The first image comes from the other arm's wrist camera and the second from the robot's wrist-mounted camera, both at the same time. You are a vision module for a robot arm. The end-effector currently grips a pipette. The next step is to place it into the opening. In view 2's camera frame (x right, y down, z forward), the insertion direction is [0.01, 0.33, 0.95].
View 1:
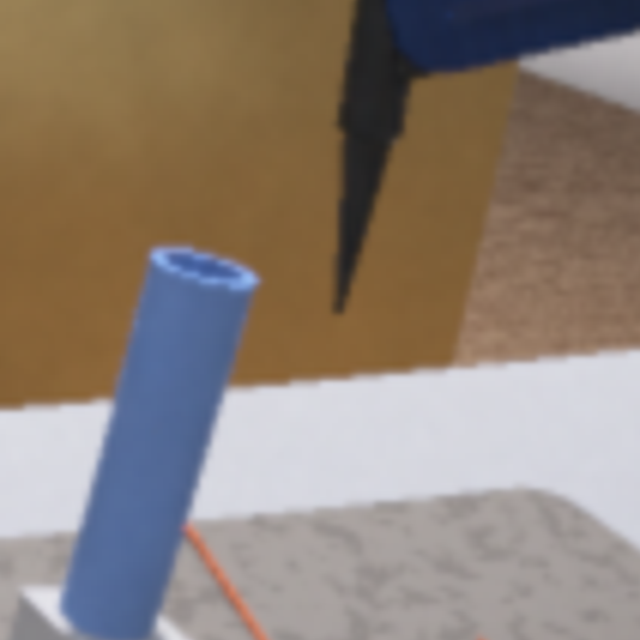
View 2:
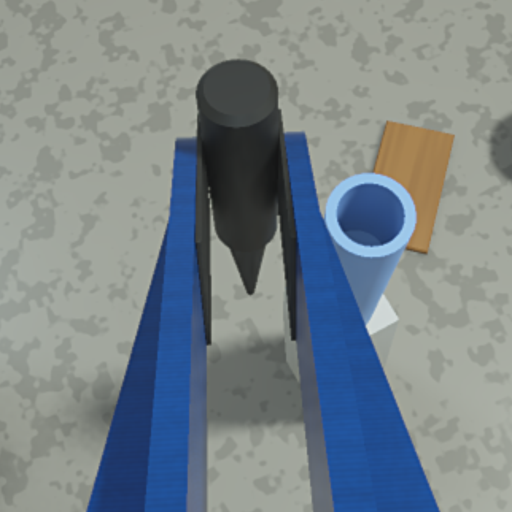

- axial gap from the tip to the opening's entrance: 3.2 mm
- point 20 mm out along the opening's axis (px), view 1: [234, 149]
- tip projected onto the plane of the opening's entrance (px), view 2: [250, 296]
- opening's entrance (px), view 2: [370, 214]
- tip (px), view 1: [338, 312]
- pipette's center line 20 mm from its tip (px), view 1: [360, 183]
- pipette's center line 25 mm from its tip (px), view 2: [246, 231]
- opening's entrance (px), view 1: [204, 267]
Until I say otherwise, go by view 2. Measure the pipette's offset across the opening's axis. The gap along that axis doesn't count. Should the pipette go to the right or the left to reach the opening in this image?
The right
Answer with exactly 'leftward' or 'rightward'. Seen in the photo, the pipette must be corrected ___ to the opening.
rightward
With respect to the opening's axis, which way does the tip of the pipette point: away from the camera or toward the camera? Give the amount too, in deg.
toward, 6 degrees
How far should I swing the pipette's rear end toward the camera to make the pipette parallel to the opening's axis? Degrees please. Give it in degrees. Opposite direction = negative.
+6
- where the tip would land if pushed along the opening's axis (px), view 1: [332, 332]
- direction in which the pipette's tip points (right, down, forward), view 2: [0.02, 0.43, 0.90]
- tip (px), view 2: [250, 291]
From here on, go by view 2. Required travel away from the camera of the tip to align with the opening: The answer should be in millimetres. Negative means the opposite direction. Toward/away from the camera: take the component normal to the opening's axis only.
+20.6
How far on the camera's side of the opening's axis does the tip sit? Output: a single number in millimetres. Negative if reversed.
+20.6
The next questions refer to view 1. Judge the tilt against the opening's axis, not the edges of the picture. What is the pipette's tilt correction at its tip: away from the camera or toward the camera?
The tip needs 2° toward the camera.
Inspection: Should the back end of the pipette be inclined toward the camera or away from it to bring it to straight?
The back end should be inclined 2° away from the camera.
